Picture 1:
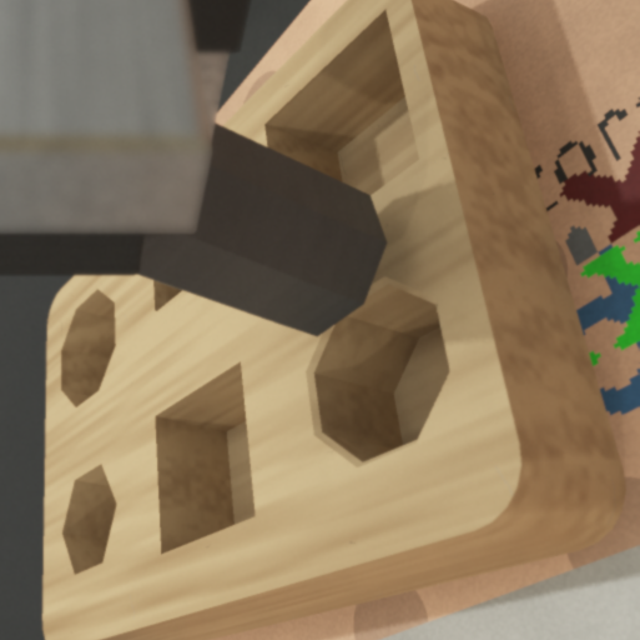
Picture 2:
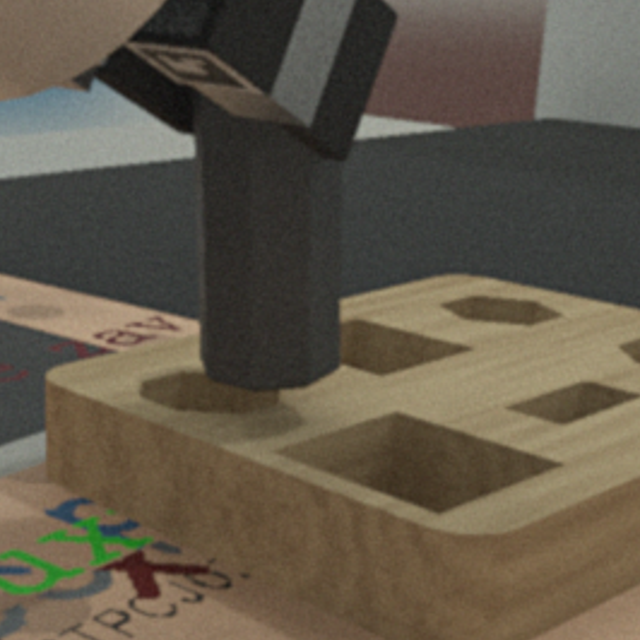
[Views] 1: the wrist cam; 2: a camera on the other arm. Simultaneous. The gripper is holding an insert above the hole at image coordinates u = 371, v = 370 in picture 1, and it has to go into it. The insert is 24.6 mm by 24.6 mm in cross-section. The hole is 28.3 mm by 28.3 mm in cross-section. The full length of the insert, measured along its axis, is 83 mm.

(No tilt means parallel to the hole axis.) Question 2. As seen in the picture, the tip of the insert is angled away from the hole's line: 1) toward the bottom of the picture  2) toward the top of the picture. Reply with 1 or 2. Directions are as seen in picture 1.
1

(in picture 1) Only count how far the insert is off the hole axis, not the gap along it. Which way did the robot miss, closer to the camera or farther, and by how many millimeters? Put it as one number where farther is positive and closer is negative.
+8.6 mm

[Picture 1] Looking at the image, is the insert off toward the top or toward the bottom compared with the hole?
It's off toward the top of the image.

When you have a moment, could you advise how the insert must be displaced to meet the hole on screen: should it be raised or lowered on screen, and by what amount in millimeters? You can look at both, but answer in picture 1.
Lowered, 15.1 mm

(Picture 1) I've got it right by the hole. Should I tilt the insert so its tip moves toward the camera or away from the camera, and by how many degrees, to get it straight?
Tip toward the camera, 4.1°

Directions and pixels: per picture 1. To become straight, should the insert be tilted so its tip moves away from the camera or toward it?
It should be tilted so its tip moves toward the camera.
